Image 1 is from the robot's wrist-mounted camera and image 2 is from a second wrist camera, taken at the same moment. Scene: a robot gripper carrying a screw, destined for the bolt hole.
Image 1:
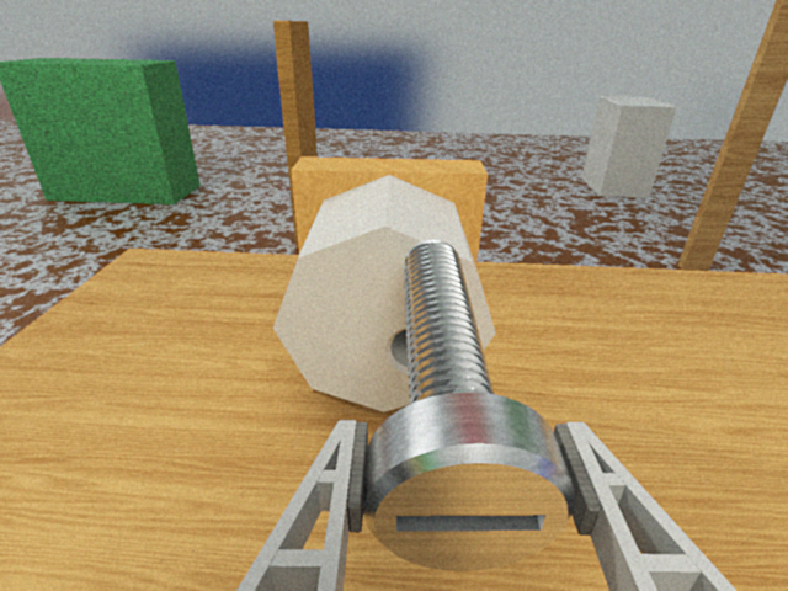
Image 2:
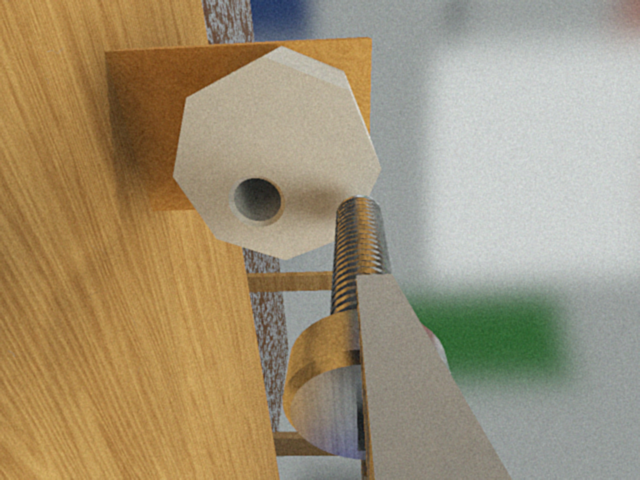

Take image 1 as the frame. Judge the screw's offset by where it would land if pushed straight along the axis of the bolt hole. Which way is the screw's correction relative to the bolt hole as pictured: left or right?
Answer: Left
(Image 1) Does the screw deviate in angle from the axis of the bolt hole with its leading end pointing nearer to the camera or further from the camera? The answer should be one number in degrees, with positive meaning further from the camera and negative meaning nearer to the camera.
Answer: -3
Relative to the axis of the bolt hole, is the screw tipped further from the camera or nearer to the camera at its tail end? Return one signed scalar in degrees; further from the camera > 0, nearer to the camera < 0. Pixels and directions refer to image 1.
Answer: 3
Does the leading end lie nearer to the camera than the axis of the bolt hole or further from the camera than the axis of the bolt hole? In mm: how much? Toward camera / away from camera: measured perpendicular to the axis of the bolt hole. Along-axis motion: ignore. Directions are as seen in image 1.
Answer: 44.2 mm nearer
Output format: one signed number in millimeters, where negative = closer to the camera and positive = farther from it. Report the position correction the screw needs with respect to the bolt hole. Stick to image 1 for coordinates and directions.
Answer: 44.2
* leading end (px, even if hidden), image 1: [431, 263]
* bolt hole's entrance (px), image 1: [416, 351]
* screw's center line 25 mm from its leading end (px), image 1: [437, 304]
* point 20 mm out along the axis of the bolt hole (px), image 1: [417, 383]
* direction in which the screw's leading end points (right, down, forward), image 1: [0.00, -0.55, 0.83]
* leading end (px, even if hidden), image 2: [358, 214]
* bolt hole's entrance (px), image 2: [256, 202]
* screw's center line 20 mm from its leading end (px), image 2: [360, 239]
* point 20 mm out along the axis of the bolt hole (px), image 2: [248, 223]
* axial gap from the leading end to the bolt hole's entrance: 8.9 mm
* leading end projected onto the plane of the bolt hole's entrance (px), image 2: [357, 205]
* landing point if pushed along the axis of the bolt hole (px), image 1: [430, 252]
